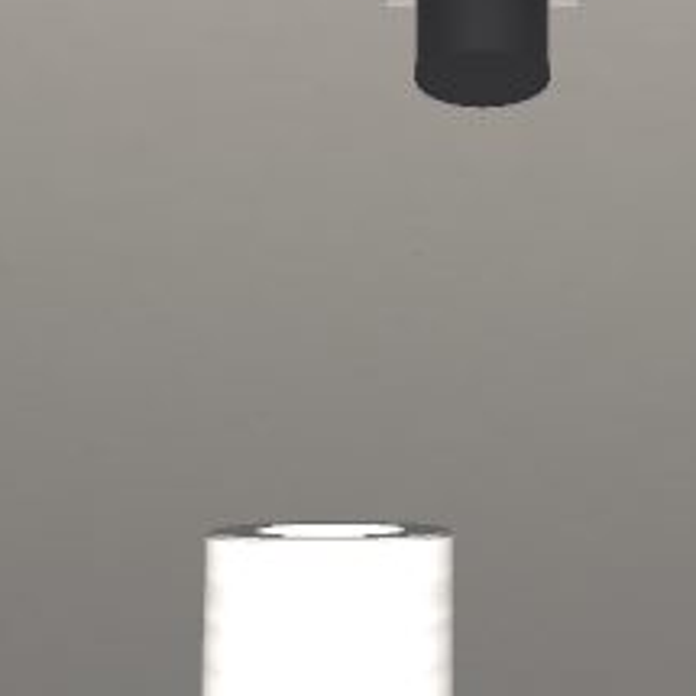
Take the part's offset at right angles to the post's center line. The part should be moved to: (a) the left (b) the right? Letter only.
b

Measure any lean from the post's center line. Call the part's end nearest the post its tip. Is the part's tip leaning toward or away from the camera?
It's leaning toward the camera.

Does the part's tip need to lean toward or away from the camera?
It needs to lean away from the camera.

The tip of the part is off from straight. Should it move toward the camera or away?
away

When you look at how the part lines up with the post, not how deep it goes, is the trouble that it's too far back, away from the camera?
Yes
